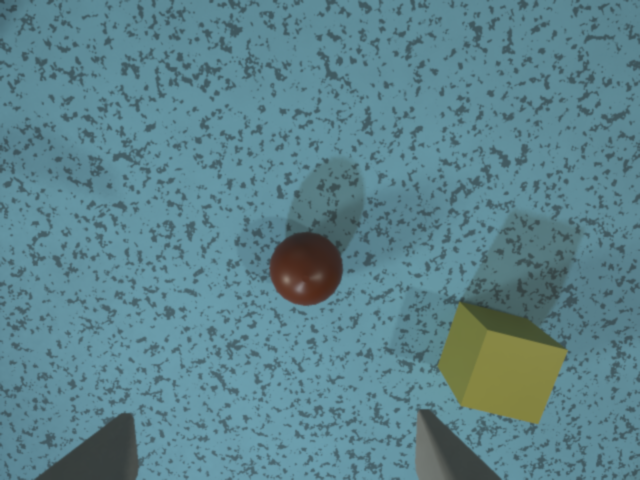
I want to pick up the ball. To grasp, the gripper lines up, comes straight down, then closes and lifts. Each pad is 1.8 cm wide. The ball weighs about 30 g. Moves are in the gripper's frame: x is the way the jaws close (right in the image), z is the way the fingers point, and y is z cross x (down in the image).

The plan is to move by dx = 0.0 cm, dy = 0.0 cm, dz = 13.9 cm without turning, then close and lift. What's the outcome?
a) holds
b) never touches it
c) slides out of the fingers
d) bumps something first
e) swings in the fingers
b
